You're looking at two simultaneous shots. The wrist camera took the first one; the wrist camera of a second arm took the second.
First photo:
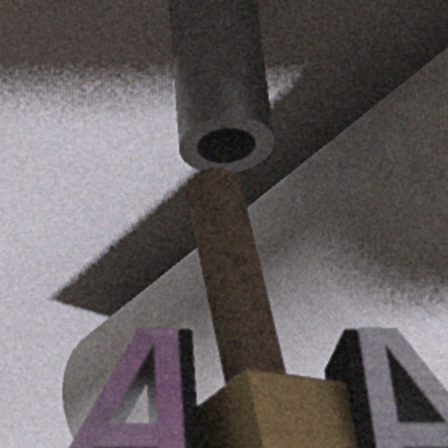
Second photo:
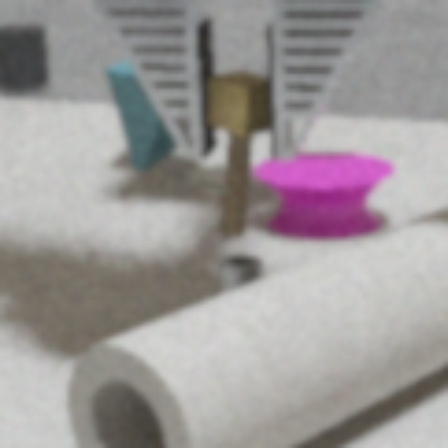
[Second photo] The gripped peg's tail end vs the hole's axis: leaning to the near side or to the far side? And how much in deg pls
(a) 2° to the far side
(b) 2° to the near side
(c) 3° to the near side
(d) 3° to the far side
b
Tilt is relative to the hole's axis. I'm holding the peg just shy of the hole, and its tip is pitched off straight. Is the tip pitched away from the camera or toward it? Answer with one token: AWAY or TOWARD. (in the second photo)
AWAY
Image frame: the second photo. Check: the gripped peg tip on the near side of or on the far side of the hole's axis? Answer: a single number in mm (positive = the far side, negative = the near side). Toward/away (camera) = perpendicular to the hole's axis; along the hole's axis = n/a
2
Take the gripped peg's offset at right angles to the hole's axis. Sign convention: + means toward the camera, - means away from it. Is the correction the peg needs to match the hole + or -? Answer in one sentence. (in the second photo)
The correction is +.
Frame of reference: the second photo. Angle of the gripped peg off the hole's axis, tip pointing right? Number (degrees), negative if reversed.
-6
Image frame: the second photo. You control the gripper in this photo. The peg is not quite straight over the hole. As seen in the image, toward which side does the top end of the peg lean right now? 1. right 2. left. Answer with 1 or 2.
1
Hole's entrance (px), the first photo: [226, 145]
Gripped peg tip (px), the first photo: [211, 178]
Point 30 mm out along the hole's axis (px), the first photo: [254, 432]
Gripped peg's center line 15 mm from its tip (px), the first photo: [242, 317]
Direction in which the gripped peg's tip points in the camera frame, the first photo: [-0.11, -0.84, 0.54]
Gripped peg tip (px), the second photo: [232, 236]
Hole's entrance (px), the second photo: [240, 261]
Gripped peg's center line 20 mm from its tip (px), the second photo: [239, 142]
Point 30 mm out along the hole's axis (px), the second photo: [236, 118]
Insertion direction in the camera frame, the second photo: [0.02, 0.92, 0.38]
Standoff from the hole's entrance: 5 mm
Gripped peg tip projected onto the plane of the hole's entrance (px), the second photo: [232, 258]
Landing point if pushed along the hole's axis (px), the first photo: [207, 137]
